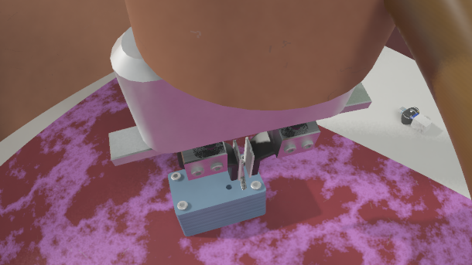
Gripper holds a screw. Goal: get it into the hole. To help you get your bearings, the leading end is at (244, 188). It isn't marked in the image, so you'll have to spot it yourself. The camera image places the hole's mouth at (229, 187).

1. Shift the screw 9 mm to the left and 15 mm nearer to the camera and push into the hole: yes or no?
No. That move goes the wrong way. Swing the screw's top 4° to the right and 18° nearer to the camera, pivoting on its leading end. Move the screw 9 mm to the left and 15 mm further from the camera. Then guide it straight in.
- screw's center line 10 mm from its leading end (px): (241, 173)
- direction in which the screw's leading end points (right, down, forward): [0.08, 0.84, 0.53]
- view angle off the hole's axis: 37°
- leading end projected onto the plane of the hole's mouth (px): (245, 205)
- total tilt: 18°
